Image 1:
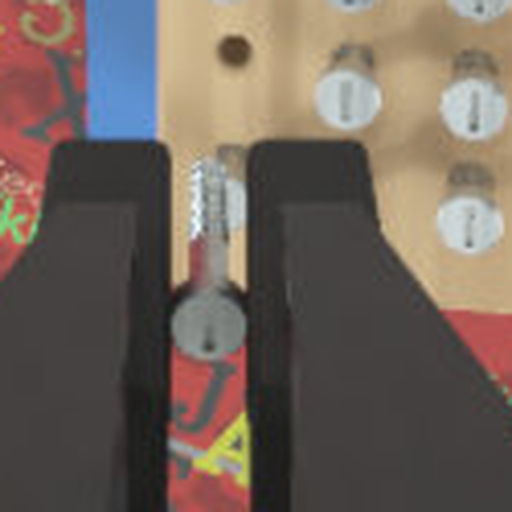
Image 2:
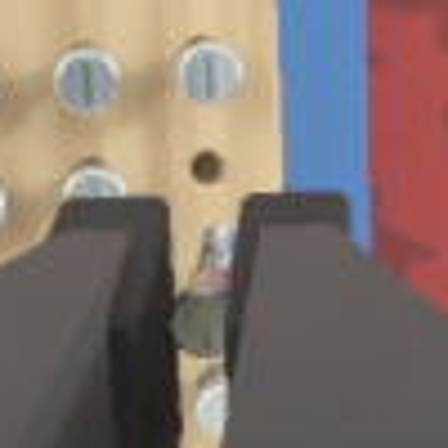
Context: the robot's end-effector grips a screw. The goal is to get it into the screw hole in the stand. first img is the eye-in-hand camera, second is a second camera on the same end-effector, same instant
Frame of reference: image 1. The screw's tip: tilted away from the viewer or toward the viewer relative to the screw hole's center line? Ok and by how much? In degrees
3 degrees away
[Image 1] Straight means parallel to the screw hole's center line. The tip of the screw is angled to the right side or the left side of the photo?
It is angled to the left side.
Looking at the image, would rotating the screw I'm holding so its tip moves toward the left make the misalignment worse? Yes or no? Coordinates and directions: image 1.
Yes
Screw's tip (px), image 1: [208, 173]
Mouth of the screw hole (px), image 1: [233, 53]
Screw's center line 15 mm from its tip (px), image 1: [208, 278]
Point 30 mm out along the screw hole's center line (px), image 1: [178, 226]
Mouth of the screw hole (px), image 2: [207, 170]
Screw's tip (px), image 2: [220, 238]
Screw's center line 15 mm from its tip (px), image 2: [210, 298]
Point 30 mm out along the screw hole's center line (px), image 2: [243, 269]
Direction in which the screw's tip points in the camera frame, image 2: [-0.03, -0.35, 0.94]
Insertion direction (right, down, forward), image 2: [-0.18, -0.34, 0.92]
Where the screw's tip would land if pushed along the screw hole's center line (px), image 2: [196, 170]
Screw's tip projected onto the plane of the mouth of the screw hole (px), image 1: [245, 55]
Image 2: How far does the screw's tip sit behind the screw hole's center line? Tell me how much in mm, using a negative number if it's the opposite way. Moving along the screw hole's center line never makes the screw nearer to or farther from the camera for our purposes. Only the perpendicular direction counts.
-0.4
